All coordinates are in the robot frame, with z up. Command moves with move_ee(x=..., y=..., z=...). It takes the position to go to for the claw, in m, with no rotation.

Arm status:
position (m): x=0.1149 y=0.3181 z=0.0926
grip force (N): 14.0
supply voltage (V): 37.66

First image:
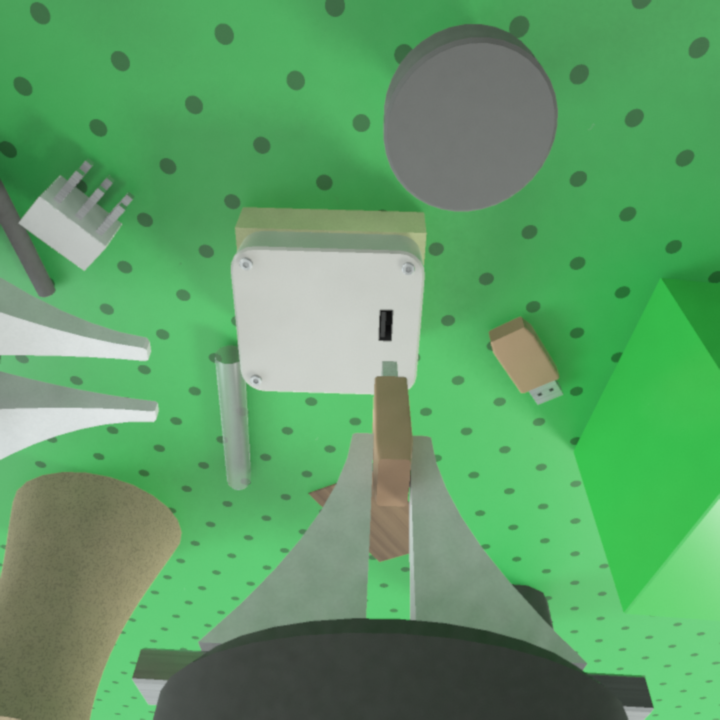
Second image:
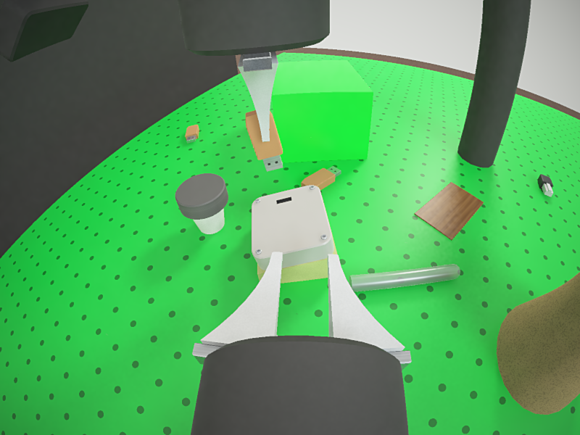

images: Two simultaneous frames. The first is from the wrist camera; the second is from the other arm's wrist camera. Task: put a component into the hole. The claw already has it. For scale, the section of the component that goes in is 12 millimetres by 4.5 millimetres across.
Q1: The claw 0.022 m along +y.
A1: move_ee(x=0.1149, y=0.3401, z=0.0926)
